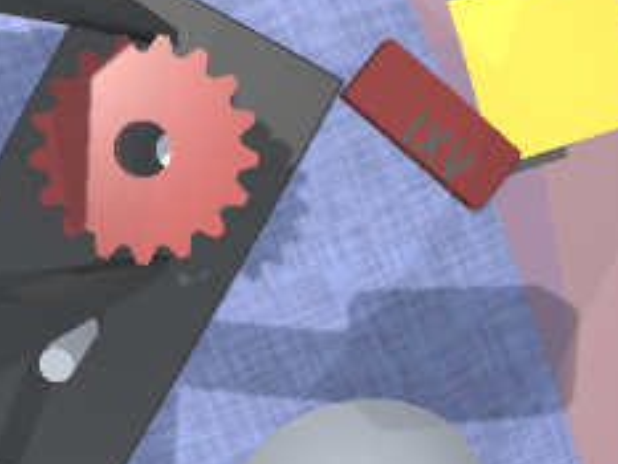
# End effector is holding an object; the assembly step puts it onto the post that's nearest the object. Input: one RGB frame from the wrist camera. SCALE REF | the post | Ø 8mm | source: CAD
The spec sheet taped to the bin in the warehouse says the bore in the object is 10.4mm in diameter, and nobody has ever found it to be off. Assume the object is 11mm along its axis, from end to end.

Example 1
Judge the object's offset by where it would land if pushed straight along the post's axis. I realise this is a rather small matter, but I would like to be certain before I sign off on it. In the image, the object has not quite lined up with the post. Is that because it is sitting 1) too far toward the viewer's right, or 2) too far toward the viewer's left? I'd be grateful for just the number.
2
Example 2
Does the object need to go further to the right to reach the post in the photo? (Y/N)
Y
